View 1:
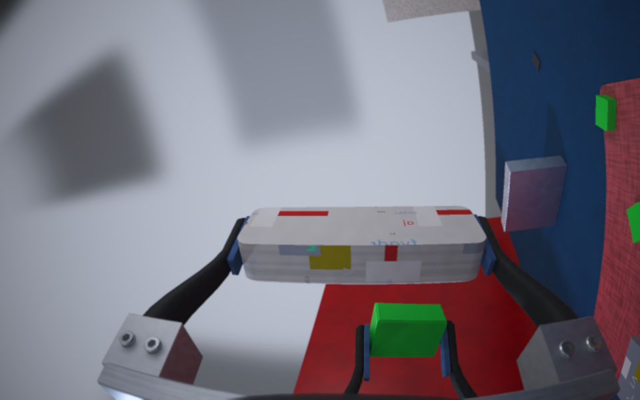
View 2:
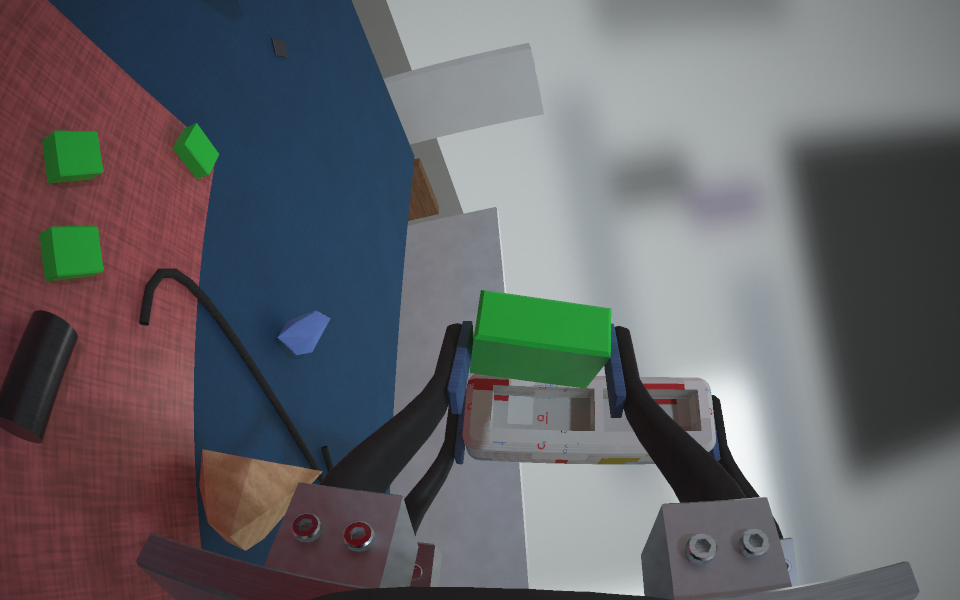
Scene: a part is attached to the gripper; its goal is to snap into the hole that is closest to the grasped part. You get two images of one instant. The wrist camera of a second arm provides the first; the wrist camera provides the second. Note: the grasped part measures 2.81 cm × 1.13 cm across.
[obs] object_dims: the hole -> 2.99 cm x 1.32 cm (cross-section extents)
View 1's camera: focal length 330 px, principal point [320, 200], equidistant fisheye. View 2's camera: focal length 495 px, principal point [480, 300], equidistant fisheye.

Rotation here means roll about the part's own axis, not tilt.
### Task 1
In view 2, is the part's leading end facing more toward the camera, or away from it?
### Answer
Away
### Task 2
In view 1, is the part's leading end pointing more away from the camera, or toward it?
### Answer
Toward
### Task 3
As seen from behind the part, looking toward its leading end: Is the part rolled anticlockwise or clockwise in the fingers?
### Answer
Clockwise
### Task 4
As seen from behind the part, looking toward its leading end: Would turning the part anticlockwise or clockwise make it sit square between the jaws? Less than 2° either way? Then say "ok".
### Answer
Anticlockwise
